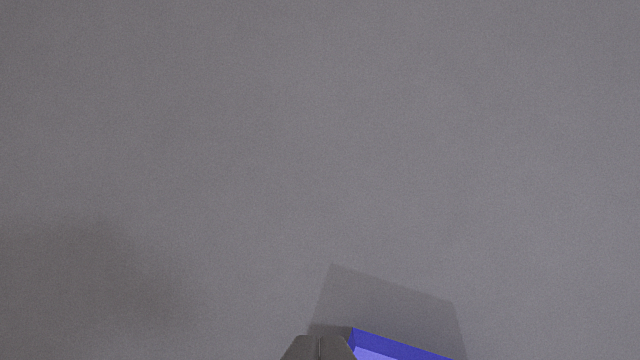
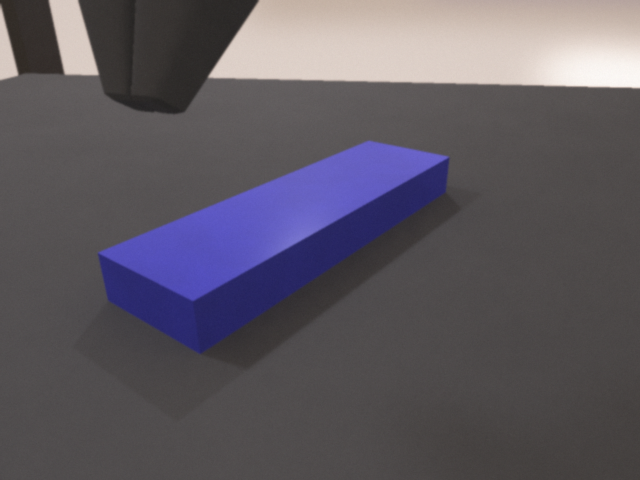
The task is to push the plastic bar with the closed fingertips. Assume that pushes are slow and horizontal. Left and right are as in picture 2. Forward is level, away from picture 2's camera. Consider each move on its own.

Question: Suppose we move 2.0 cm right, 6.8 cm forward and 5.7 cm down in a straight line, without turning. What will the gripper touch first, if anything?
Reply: The plastic bar

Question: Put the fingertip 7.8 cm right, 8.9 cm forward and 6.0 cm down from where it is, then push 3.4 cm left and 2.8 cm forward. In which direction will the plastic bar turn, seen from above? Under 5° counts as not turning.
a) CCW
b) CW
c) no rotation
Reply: a

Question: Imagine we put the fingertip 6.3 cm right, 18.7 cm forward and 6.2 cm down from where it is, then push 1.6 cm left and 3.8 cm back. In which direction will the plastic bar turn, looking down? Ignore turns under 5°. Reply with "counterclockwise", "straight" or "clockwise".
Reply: straight

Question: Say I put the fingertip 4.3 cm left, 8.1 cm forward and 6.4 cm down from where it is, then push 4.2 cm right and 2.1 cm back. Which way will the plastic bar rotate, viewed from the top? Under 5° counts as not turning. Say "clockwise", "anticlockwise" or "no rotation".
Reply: anticlockwise

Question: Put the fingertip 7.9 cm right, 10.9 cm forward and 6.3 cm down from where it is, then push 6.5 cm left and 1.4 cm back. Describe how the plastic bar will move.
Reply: It slides, and turns counterclockwise by about 30° (seen from above).

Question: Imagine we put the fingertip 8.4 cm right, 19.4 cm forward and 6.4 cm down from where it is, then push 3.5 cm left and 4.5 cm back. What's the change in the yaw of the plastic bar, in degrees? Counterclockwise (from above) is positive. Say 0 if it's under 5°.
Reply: 0

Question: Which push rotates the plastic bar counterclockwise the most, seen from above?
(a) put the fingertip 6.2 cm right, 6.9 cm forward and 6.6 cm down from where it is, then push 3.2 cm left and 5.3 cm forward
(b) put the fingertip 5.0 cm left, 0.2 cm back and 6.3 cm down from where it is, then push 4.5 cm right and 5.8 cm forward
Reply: (a)

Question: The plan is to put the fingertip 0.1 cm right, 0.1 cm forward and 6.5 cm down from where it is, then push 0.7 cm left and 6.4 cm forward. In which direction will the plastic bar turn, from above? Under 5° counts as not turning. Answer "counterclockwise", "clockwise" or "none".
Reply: clockwise

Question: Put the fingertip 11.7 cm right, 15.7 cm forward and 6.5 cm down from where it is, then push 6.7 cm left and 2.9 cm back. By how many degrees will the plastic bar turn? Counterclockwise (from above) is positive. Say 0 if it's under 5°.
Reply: 8

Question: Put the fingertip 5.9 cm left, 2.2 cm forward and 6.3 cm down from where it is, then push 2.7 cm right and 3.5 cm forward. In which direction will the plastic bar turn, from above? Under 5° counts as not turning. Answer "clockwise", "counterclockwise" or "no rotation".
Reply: no rotation

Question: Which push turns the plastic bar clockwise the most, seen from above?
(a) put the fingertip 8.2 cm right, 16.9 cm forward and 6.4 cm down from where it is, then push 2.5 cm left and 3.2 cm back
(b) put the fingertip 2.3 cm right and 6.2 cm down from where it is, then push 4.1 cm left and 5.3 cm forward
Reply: (b)
